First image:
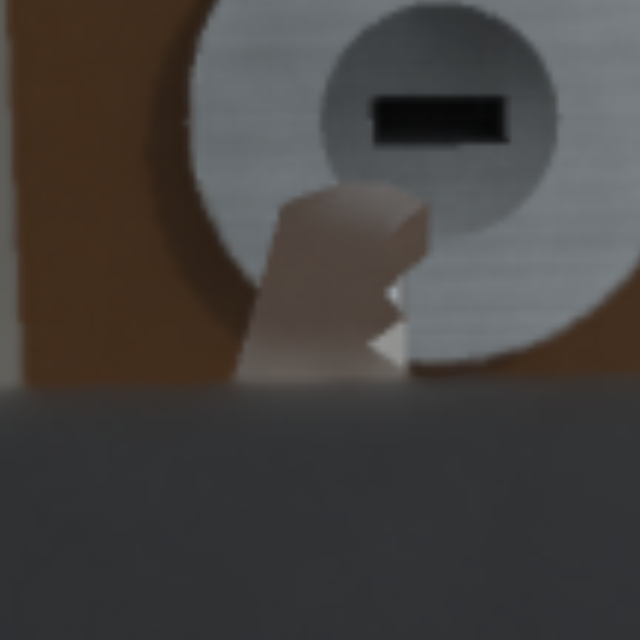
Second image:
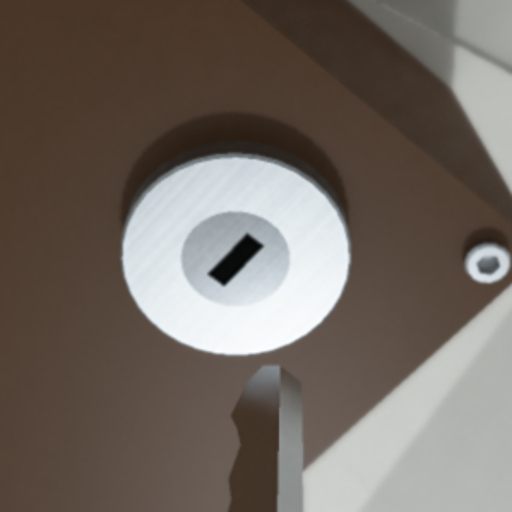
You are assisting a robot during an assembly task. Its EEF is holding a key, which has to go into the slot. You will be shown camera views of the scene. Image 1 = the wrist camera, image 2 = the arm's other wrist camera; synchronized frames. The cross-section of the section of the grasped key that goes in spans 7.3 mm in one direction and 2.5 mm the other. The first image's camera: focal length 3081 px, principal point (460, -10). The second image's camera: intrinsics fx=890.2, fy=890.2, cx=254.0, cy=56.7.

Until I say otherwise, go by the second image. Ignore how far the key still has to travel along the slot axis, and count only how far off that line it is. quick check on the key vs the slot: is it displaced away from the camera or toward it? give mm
toward the camera, 2 mm
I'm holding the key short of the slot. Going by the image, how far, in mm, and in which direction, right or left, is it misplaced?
3 mm, right
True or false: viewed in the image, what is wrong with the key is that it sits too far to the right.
True
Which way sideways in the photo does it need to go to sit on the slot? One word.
left
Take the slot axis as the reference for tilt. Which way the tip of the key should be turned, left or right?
It should be turned to the left.
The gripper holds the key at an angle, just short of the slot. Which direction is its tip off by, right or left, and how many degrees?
Right, 2.3 degrees
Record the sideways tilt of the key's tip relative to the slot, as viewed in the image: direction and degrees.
Right, 2.3°
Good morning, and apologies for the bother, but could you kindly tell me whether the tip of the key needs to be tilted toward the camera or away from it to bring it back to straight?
Toward
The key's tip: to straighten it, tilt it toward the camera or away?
Toward, by 6.2°.
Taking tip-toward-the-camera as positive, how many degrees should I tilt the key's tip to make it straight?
6.2 degrees
